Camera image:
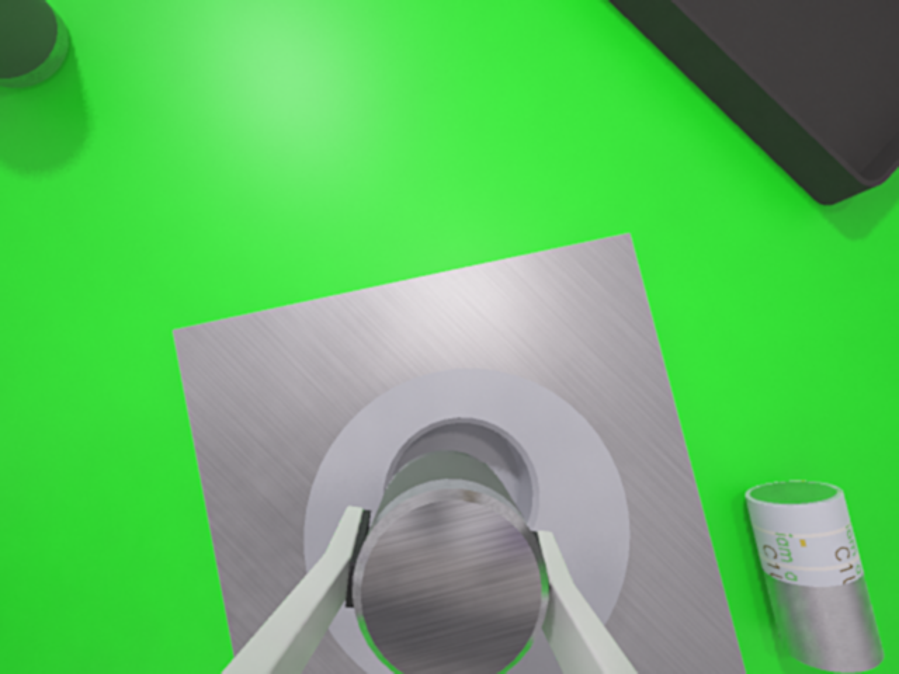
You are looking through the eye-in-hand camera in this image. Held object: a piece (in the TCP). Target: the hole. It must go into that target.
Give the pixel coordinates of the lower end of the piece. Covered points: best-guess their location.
(445, 514)
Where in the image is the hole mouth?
(462, 496)
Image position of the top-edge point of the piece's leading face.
(445, 455)
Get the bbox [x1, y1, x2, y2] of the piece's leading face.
[387, 455, 503, 574]
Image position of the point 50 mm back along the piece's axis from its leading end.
(450, 579)
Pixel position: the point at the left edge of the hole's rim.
(388, 497)
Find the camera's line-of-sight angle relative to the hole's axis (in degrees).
14°
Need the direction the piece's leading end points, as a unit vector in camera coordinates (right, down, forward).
[-0.03, 0.07, 1.00]
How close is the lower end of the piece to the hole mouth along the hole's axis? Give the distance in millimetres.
Hard to tell from nearly end-on: roughly 0 to 16 mm. A look from the side would settle it.
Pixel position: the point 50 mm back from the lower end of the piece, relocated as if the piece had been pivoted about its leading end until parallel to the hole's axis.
(458, 574)
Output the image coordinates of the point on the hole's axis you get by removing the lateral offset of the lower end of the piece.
(465, 505)
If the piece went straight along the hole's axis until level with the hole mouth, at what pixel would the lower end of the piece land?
(443, 504)
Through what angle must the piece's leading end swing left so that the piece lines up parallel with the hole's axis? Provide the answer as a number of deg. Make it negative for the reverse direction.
2
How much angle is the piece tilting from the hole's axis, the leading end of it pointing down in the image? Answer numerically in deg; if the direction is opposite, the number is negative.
-1
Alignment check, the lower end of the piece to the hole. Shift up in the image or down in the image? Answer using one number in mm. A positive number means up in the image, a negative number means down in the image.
3
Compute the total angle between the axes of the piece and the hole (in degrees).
2°
